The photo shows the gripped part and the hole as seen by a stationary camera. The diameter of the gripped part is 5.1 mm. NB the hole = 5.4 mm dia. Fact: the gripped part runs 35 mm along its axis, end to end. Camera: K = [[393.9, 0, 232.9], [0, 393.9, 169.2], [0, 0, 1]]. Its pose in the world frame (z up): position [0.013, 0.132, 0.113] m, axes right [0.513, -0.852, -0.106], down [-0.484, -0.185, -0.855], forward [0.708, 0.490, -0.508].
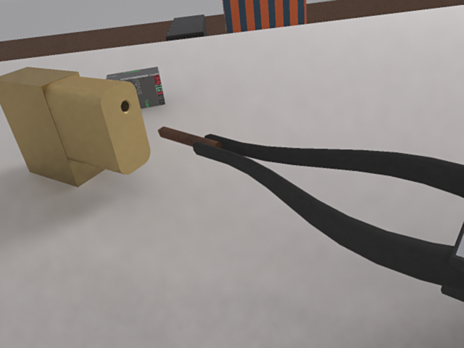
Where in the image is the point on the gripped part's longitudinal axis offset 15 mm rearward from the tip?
(182, 137)
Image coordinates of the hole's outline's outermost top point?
(126, 101)
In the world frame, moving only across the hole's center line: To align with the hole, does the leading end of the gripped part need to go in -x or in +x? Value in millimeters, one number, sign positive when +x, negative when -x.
5
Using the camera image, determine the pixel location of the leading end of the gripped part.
(158, 130)
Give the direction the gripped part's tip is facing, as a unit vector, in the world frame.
[0.10, 0.99, 0.03]
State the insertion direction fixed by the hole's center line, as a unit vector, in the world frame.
[0.00, 1.00, 0.00]
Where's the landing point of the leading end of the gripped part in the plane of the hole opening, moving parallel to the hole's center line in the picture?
(121, 123)
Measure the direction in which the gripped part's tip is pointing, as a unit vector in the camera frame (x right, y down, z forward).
[-0.80, -0.26, 0.54]
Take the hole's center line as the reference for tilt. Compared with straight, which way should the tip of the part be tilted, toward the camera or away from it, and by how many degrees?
Toward the camera, 4°
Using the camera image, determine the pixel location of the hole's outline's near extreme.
(121, 105)
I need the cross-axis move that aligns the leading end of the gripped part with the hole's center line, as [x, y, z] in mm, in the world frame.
[5.4, 0.0, 6.8]
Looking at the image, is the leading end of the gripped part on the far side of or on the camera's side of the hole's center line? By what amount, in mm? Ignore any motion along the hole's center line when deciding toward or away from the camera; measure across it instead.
1 mm to the camera's side
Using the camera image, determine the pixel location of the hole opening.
(125, 106)
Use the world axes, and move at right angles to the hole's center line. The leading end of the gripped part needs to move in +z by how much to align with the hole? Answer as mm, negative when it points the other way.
7
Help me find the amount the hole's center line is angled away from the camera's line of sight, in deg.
44
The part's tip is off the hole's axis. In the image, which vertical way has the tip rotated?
Up
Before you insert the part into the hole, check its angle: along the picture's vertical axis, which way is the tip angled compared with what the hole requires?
Up
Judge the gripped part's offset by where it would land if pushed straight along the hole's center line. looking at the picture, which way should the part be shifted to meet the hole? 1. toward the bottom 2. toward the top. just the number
2
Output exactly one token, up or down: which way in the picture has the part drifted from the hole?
down
